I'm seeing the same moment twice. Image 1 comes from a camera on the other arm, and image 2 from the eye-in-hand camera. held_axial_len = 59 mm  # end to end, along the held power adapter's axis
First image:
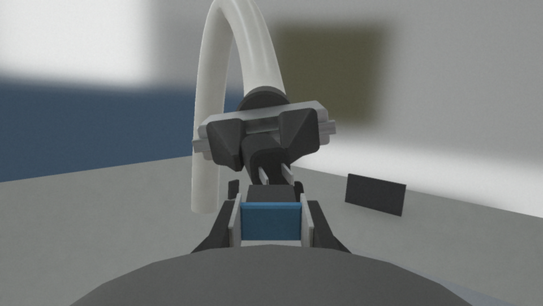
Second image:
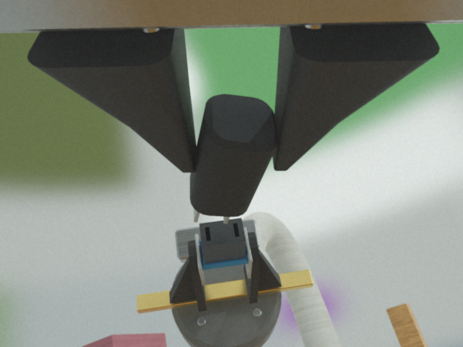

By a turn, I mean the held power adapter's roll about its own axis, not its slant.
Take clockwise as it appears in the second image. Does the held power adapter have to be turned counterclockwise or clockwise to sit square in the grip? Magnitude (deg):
clockwise, 3°

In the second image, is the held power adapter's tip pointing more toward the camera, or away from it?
away

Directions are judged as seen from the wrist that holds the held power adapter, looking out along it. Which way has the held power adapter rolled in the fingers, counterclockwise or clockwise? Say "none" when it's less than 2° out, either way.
counterclockwise
